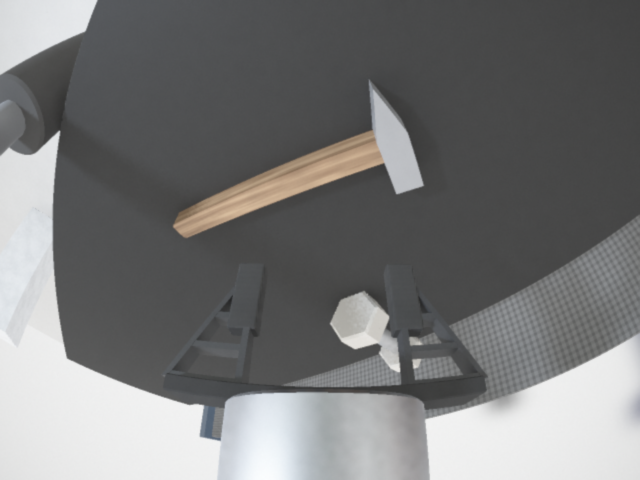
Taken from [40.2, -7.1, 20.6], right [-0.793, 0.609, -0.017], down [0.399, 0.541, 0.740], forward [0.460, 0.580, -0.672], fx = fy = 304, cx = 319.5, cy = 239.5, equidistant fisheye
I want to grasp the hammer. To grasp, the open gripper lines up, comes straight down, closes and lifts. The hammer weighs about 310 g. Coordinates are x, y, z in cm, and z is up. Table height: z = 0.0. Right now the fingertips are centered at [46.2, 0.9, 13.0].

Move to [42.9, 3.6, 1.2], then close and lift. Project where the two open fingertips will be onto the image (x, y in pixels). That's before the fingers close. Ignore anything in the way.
[351, 134] and [418, 137]

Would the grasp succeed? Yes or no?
Yes
